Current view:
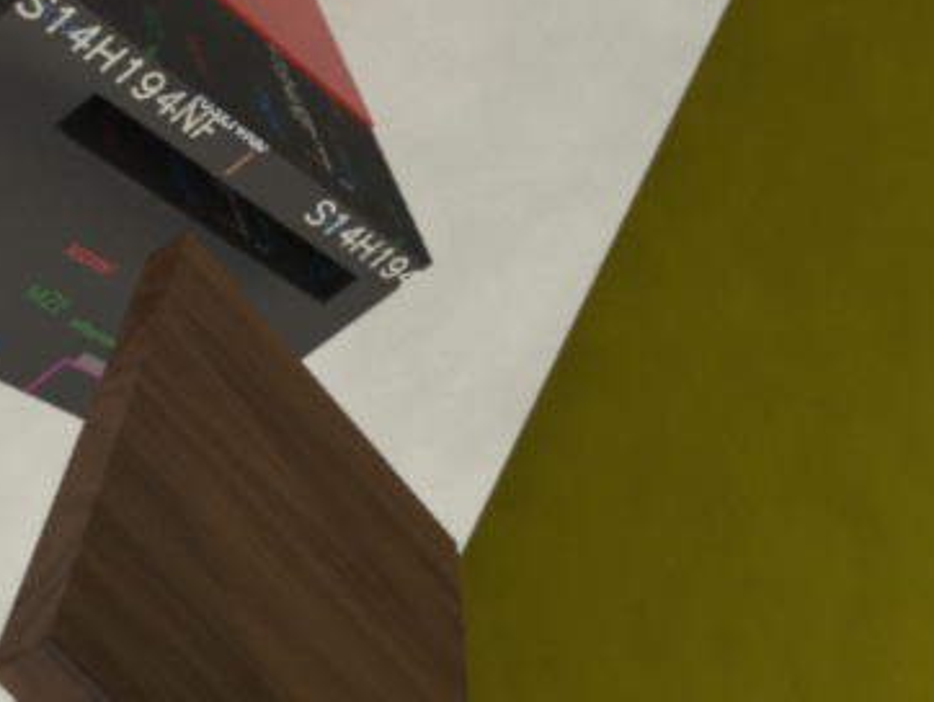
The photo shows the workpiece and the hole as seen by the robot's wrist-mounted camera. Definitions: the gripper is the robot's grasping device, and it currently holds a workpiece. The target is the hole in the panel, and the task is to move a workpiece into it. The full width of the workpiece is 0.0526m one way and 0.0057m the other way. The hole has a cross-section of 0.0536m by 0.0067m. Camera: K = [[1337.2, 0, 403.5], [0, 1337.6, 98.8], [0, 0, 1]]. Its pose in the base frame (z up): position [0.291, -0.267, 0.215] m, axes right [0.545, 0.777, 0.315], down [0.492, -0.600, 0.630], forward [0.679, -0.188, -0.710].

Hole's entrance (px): [222, 210]
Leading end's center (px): [310, 404]
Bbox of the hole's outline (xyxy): [54, 92, 359, 305]
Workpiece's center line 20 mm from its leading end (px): [298, 510]
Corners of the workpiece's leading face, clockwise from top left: [148, 254], [188, 227], [457, 542], [420, 565]
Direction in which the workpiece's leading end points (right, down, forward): [-0.01, -0.33, 0.94]
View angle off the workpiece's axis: 33°
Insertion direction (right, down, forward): [-0.31, -0.63, 0.71]
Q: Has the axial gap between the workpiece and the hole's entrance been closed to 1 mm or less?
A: No
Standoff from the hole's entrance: 0.0289 m
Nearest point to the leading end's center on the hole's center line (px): [277, 384]
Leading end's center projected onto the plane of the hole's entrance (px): [252, 232]
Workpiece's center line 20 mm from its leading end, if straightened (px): [359, 552]
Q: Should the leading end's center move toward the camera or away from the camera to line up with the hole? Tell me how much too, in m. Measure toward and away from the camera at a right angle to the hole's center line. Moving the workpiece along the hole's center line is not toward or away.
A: 0.0060 m toward
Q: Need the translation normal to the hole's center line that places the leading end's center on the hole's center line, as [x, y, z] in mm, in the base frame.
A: [-6.6, 0.2, 0.0]
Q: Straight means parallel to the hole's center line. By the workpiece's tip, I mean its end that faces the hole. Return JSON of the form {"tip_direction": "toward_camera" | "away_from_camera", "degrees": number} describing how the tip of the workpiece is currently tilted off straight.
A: {"tip_direction": "away_from_camera", "degrees": 25}
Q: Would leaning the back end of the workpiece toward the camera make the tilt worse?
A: Yes
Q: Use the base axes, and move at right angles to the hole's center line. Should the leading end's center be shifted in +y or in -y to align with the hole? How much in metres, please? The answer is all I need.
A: 0.0002 m +y
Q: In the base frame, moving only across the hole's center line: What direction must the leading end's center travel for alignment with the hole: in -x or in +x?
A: -x
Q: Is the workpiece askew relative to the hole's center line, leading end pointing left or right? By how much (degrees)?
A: 13° right
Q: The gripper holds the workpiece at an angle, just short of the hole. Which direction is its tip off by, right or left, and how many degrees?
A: Right, 13 degrees
